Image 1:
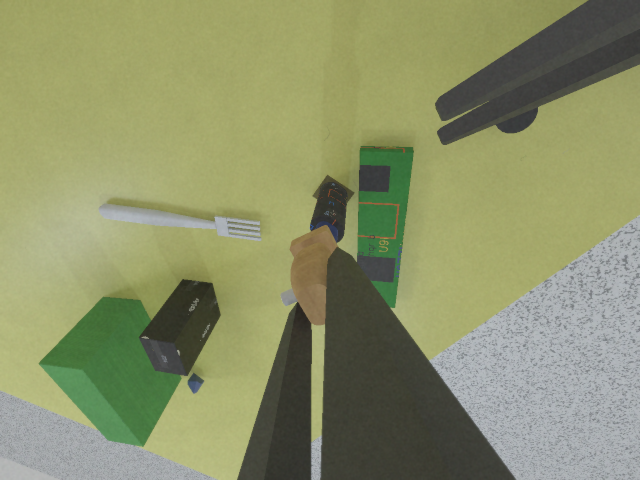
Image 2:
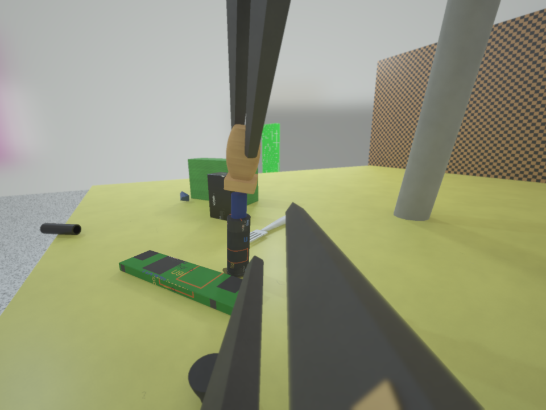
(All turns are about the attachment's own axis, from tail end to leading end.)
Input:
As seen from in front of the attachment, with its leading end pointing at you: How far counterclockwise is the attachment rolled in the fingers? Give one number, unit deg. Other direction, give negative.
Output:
31
